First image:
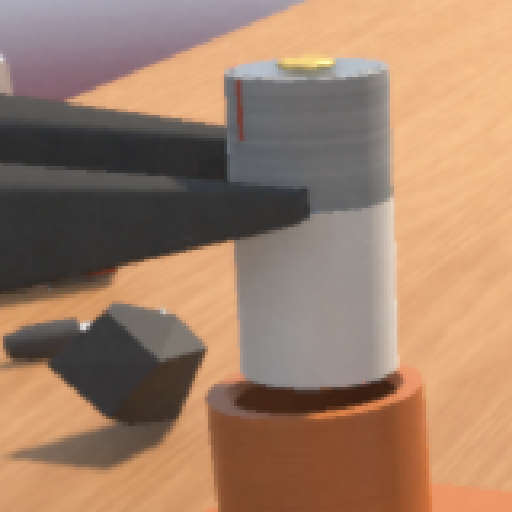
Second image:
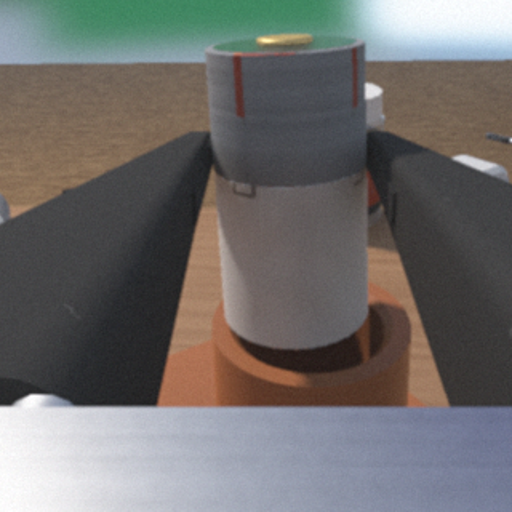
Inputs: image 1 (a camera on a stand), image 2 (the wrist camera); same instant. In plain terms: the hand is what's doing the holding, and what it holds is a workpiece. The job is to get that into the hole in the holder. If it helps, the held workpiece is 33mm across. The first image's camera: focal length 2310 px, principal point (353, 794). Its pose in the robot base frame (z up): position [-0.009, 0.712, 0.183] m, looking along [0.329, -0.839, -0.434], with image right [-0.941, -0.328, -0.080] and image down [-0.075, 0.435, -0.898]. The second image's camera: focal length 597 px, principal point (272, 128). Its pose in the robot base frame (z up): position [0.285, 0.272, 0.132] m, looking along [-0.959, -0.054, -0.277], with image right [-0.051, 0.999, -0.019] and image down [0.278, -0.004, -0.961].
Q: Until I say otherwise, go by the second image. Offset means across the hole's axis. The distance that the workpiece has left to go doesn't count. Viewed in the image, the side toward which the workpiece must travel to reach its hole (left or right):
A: Right
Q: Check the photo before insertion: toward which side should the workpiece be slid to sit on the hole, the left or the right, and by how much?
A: The right, 3.4 mm
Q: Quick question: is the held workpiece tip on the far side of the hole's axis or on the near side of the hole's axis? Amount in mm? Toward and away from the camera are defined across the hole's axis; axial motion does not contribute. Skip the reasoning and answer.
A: 0.2 mm to the far side
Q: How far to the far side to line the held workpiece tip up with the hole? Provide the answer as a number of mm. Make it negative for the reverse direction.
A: -0.2
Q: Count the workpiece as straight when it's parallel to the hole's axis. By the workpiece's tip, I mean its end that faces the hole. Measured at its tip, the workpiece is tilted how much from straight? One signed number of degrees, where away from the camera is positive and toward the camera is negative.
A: -2°
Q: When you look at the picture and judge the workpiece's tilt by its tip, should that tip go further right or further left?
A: The tip should go further left.
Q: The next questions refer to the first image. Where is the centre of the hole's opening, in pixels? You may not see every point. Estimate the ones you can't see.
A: (314, 387)
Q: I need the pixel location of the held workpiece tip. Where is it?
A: (319, 369)
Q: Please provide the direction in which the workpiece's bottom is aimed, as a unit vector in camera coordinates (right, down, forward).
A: [0.04, 0.91, 0.42]
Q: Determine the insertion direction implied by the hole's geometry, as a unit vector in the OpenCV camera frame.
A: [0.08, 0.90, 0.43]
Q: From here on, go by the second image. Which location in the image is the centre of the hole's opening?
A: (310, 319)
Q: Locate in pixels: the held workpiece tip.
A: (296, 307)
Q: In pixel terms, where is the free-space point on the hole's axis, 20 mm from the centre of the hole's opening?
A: (310, 240)
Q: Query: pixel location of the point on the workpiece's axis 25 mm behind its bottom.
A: (291, 206)
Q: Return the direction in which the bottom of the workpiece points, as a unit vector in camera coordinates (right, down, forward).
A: [0.05, 0.97, 0.24]
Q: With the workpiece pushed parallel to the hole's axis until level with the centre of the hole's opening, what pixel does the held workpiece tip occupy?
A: (296, 318)
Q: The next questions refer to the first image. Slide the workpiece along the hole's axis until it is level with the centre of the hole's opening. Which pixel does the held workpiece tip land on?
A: (320, 382)
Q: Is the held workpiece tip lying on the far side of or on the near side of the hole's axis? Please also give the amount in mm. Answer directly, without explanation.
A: 3.1 mm to the far side
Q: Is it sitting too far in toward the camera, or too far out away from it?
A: Too far out away from it
